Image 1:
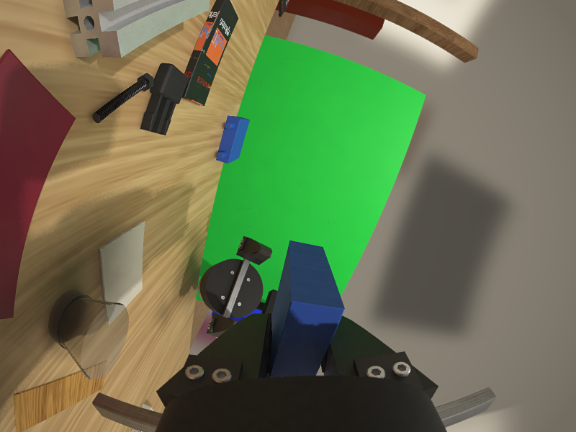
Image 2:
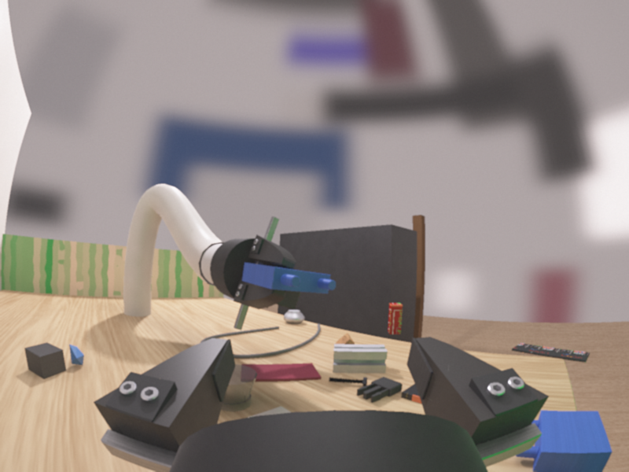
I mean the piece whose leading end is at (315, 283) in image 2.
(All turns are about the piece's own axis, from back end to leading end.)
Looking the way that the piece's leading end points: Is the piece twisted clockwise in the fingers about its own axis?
yes

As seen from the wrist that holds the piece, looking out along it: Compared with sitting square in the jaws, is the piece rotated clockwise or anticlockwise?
clockwise

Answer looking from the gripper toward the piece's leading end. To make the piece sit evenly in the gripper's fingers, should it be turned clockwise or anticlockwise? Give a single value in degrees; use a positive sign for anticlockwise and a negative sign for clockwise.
12

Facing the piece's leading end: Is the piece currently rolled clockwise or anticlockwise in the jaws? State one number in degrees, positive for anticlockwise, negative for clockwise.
12
